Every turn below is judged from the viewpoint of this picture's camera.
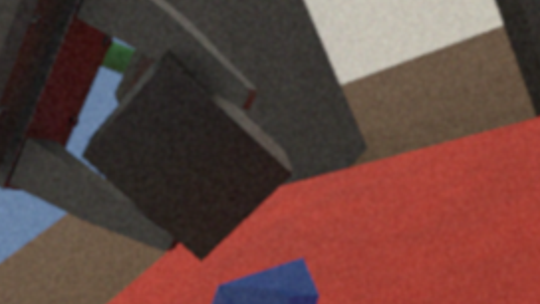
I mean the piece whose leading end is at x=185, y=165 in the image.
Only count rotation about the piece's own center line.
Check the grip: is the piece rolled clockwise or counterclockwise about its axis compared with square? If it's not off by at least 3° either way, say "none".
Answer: clockwise
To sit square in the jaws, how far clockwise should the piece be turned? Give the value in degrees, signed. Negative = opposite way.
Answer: -17
